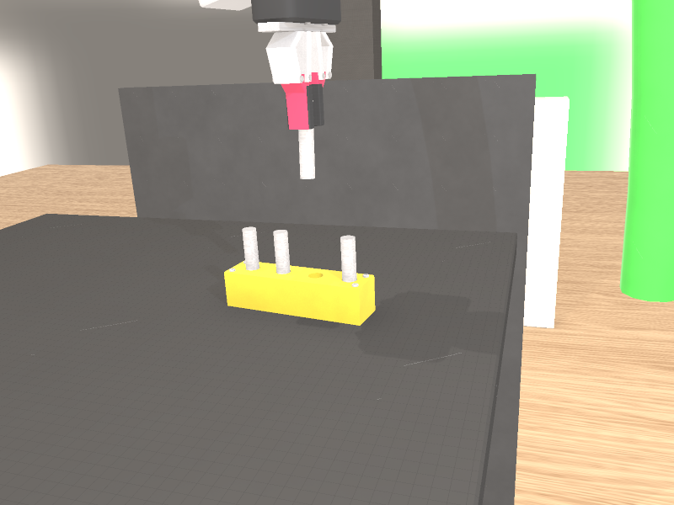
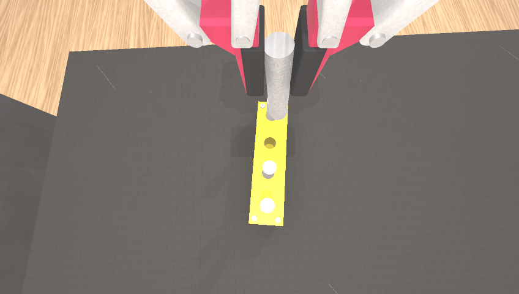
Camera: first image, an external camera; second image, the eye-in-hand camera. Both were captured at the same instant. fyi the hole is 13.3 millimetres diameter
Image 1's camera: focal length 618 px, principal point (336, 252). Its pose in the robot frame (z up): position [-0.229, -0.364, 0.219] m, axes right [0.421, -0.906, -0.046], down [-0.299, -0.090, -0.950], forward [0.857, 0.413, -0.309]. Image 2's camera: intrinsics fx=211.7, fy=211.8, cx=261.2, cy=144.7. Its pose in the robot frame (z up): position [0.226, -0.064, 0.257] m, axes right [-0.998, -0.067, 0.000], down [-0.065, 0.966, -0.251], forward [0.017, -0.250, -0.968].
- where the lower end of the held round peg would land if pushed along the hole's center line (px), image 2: (272, 143)
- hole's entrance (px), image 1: (315, 275)
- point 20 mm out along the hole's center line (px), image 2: (270, 137)
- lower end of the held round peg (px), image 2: (278, 111)
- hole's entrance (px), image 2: (270, 143)
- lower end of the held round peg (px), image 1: (307, 178)
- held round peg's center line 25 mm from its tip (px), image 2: (278, 94)
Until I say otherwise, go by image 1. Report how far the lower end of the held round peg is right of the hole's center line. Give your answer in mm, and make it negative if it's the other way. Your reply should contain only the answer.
-2
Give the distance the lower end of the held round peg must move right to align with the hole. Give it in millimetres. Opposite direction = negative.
2
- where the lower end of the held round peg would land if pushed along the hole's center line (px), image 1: (313, 276)
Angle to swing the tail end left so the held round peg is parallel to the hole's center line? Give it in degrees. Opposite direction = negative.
2
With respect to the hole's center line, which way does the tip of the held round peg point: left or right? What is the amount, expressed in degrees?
2° left
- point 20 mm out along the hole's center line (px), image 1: (314, 253)
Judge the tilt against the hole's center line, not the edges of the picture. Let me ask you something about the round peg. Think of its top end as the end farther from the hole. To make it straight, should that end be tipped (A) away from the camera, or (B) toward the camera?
B
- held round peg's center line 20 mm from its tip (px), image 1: (306, 154)
